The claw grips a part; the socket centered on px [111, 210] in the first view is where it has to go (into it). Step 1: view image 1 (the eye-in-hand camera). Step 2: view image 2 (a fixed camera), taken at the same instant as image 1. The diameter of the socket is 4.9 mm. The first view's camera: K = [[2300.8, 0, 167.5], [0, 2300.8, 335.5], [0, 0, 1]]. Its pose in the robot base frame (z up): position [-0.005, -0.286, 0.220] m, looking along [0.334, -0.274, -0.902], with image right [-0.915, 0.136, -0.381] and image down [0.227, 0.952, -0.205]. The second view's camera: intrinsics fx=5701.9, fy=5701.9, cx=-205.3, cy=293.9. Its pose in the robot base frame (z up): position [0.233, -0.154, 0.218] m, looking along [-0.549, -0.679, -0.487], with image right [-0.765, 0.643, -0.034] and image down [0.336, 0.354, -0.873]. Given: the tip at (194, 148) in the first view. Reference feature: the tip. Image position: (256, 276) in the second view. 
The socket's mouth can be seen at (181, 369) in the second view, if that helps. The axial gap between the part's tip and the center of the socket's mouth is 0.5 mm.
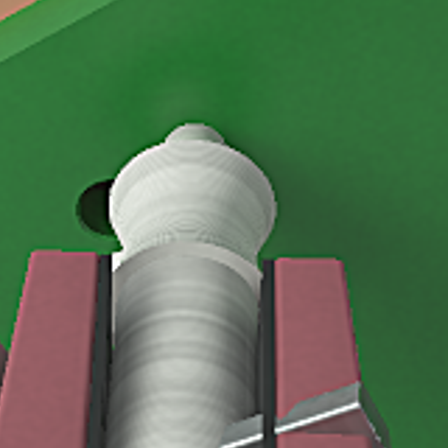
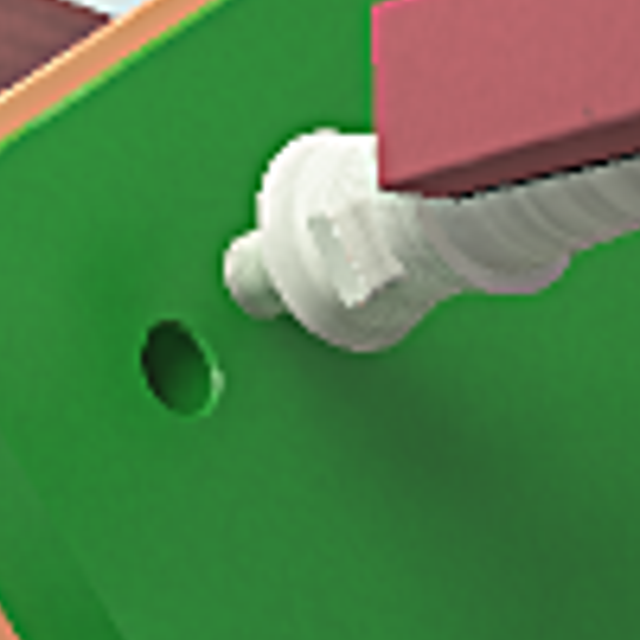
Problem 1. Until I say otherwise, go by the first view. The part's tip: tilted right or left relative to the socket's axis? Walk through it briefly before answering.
Tip at (194, 148)
30 mm back along its center line: (182, 418)
If it were straight, that would be at (212, 389)
The difference has a component of 31.1 px left
At about 15.84 px/mm, that's 31.1 / 15.84 = 2.0 mm
Its tail end leans asin(2.0 / 30) = 4° that way, so its tip points right
Final answer: Right

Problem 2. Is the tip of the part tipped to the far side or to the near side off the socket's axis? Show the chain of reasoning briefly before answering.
If it were straight, the part would be seen about 30° from end-on
It's seen about 35° from end-on
Its tail end leans 35 - 30 = 5° to the far side, so its tip points to the near side
Final answer: Near side

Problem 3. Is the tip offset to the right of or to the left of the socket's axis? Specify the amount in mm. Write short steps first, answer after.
Tip at (194, 148), socket at (111, 210)
Gap along the axis ≈ 0.5 mm
Pushed straight in, it lands at (194, 145)
Its miss has a component of 85.4 px right
Scale that way ≈ 13.45 px/mm
Offset = 85.4 / 13.45 = 6.3 mm
Final answer: Right, 6.3 mm

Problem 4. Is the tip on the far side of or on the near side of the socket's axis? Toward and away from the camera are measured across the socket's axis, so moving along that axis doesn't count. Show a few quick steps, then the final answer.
The first view: tip at (194, 148), socket at (111, 210)
The second view: tip at (256, 276), socket at (181, 369)
Let g be the gap along the axis, d the offset away from the first view's camera, and s the offset to the right in the first view
s ≈ 6.4 mm
In the first view it looks -4.5 mm out along the axis: 0.53 g + 0.85 d - 0.03 s = -4.5
In the second view it looks 5.7 mm out along the axis: 0.72 g - 0.24 d + 0.65 s = 5.7
Solving: g = 0.4 mm, d = -5.3 mm
Final answer: Near side
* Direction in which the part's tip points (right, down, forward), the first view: [0.04, -0.63, 0.77]
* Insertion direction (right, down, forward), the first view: [-0.03, -0.57, 0.82]
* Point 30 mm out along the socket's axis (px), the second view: (585, 179)
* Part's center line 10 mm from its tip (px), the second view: (377, 228)
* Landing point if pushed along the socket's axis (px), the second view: (250, 279)
